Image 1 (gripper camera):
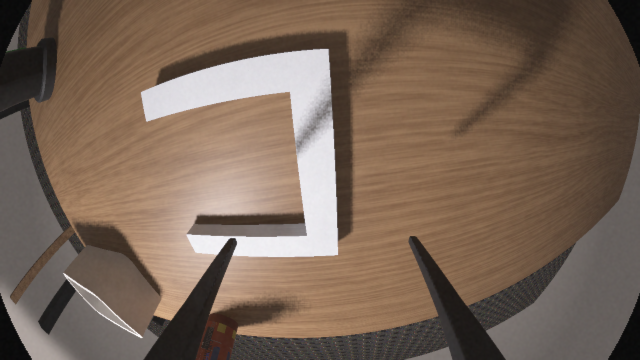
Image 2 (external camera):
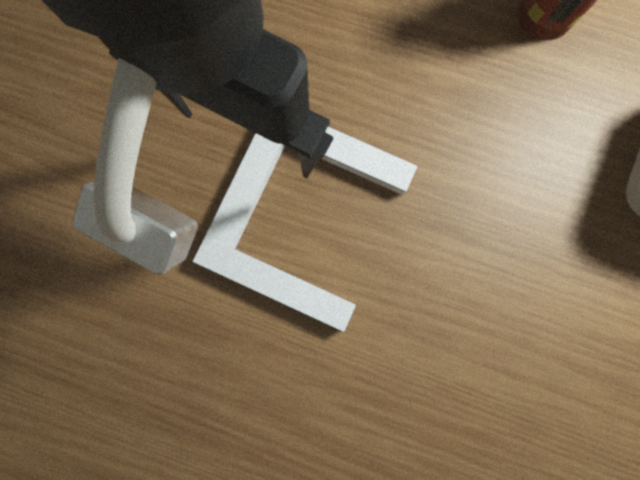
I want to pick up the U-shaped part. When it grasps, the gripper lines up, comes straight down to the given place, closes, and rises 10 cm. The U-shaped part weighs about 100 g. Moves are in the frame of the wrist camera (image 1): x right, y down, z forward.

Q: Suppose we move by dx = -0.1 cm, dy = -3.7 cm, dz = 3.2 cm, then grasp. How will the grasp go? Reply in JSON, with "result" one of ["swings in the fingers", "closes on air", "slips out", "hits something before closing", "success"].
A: {"result": "success"}
